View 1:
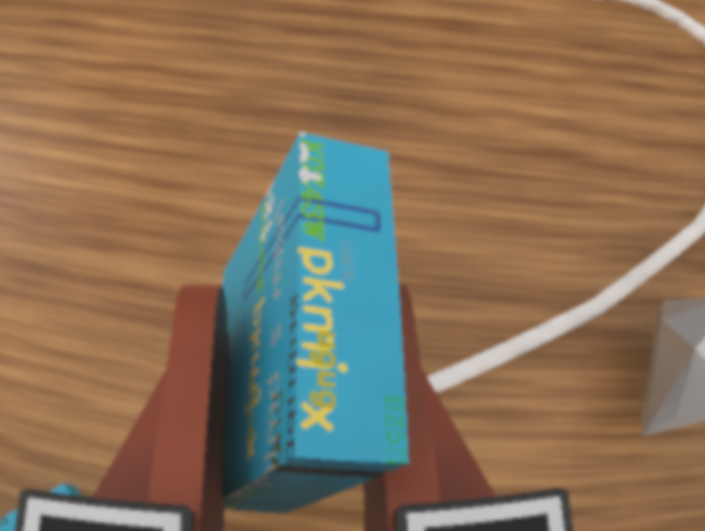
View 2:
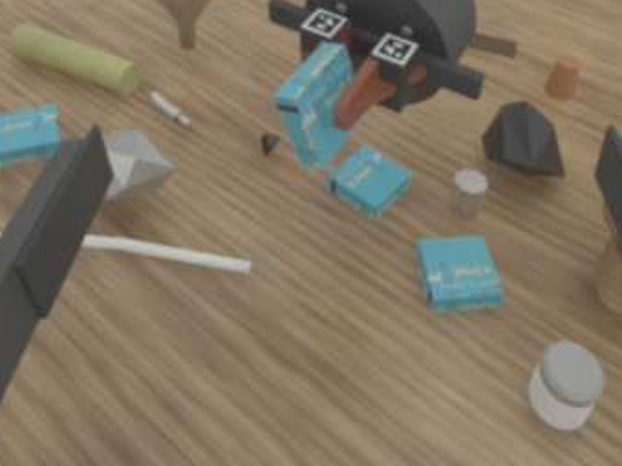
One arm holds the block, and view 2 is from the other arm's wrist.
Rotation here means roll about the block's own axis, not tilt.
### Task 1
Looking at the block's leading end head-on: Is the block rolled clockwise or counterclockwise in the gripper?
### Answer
Counterclockwise
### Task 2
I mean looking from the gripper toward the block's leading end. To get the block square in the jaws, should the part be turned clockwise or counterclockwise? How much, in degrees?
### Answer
Counterclockwise, 19°
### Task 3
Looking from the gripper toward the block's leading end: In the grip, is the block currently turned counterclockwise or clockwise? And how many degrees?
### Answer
Clockwise, 19°
